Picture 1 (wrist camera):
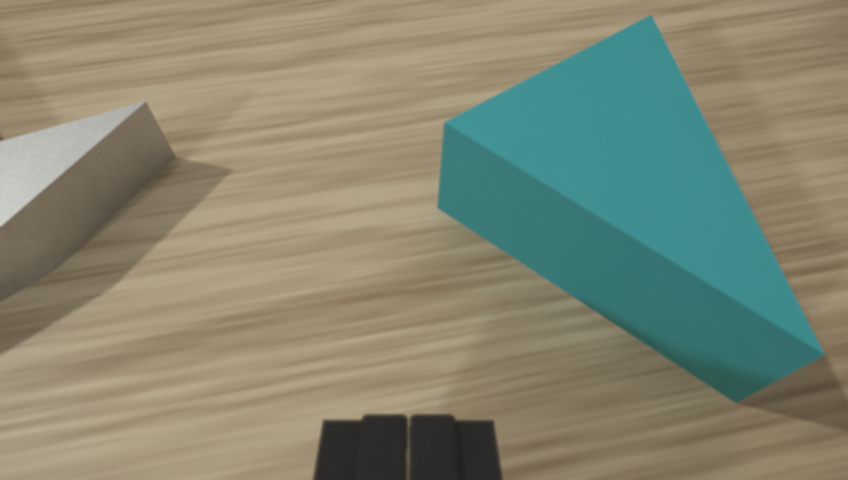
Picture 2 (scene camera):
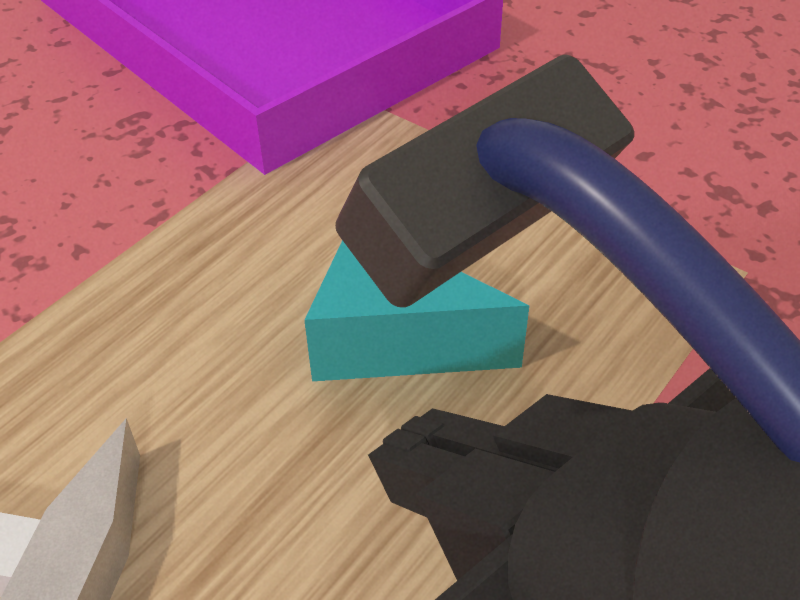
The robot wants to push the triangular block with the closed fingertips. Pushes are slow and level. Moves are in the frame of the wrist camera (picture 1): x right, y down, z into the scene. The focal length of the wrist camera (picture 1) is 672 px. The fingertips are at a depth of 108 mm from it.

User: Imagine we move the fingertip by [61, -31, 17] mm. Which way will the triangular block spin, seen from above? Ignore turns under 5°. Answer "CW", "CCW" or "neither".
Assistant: CCW

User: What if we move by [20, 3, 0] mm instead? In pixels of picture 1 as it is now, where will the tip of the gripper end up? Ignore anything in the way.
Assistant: [534, 477]

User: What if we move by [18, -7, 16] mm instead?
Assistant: [510, 393]

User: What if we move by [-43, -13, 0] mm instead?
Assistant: [136, 377]
